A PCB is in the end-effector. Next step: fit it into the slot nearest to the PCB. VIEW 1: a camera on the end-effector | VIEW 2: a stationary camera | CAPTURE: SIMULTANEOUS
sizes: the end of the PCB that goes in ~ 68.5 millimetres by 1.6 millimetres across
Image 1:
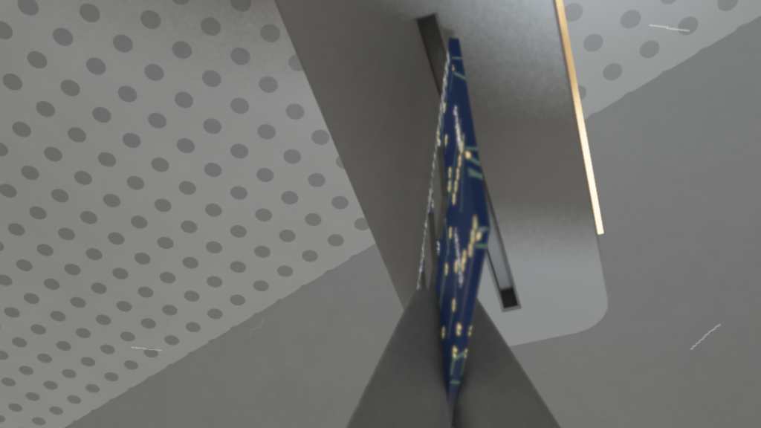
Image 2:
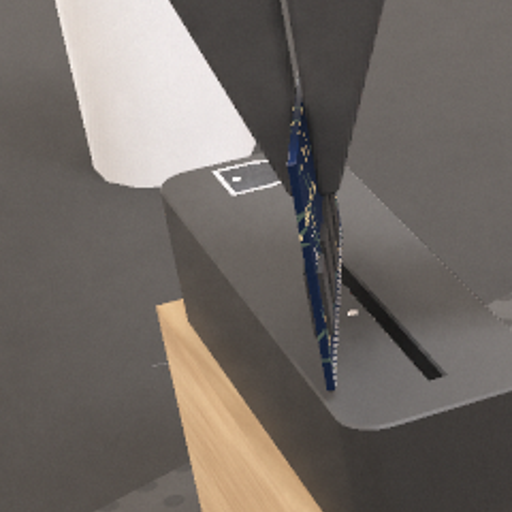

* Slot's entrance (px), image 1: (474, 184)
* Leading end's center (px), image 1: (432, 203)
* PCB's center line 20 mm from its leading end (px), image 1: (438, 277)
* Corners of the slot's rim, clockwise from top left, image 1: (416, 21), (435, 15), (518, 307), (504, 310)
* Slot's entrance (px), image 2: (375, 307)
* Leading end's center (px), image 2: (335, 310)
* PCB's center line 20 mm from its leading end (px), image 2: (321, 223)
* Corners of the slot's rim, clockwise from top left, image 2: (313, 248), (327, 245), (444, 374), (429, 379)
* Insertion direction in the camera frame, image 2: [0.04, 0.84, 0.53]
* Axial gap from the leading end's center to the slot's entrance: 2 mm
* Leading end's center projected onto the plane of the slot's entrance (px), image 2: (337, 319)
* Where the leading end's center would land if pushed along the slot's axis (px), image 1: (431, 196)
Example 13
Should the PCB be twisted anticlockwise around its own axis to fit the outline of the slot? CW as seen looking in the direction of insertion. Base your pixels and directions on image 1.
Yes
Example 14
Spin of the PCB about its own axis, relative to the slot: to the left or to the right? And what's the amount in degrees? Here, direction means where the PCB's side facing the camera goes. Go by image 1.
21° right
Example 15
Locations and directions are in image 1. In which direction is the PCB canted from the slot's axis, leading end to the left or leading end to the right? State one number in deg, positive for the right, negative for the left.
0
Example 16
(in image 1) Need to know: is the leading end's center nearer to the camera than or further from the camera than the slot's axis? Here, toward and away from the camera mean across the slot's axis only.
Further
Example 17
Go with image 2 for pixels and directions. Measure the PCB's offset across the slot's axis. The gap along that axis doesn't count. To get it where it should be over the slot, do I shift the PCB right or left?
right
